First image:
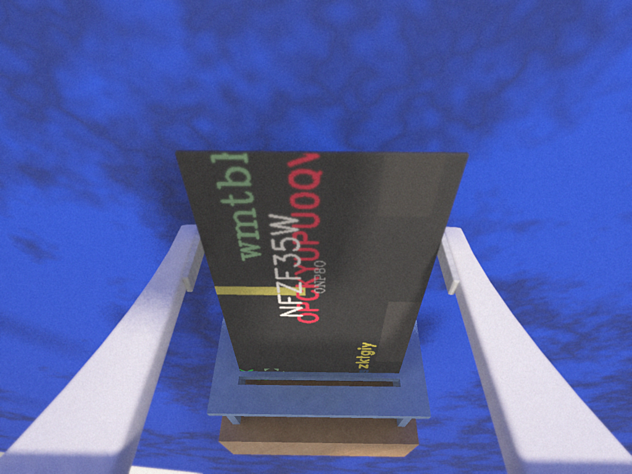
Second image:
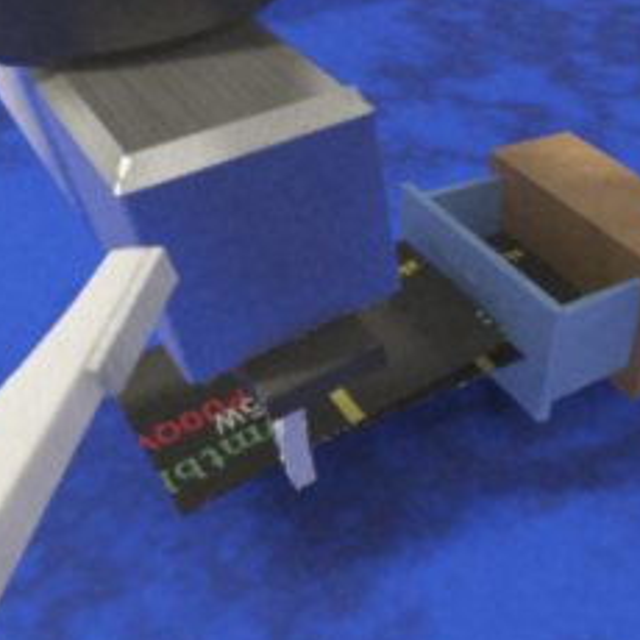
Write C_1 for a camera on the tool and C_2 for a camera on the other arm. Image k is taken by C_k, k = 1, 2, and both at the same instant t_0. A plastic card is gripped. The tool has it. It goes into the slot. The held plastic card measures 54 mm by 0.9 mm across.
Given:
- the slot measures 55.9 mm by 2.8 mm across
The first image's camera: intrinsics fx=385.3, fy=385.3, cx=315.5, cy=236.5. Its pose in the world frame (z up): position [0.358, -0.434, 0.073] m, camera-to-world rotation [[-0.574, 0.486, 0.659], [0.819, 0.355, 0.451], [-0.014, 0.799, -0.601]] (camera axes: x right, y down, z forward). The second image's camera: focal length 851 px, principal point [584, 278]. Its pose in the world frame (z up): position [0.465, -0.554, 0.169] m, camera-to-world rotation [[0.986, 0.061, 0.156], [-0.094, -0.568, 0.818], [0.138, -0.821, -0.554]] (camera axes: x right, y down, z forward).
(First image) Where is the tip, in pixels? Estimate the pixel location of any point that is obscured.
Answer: [319, 371]
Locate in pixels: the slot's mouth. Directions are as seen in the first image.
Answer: [319, 381]
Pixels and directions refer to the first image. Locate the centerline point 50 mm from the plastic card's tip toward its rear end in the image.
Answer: [320, 277]
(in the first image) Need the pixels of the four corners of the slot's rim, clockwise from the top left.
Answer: [239, 376], [399, 378], [400, 386], [237, 384]
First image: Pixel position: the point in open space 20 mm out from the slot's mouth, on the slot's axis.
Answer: [319, 361]
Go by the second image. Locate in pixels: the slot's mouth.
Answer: [468, 275]
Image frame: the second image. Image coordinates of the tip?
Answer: [455, 285]
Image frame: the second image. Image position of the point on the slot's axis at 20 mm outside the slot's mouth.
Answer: [405, 295]
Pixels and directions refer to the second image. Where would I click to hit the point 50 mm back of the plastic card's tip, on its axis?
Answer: [286, 366]
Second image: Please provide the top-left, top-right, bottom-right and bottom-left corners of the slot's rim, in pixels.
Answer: [415, 224], [529, 324], [528, 332], [414, 232]
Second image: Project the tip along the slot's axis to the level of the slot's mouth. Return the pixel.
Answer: [467, 281]
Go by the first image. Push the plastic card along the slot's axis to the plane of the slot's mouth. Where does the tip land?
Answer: [319, 375]
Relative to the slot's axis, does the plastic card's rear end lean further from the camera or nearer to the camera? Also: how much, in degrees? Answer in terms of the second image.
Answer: Further, 6 degrees
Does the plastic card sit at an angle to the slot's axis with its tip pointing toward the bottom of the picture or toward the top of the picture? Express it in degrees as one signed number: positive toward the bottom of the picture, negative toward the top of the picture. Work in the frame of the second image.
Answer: -6
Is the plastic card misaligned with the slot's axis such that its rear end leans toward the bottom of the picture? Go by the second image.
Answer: Yes
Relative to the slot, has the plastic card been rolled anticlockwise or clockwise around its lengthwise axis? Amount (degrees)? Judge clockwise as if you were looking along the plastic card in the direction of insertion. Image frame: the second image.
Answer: 0 degrees
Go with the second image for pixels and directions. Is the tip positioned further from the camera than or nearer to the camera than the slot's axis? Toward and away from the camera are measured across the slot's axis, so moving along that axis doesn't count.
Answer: Further
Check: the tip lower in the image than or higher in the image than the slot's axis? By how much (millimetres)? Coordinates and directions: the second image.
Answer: Lower, 1.7 mm
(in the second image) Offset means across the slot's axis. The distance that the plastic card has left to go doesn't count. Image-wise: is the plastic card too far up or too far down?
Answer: Too far down
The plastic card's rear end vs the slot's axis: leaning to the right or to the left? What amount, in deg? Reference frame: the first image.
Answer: 0 degrees
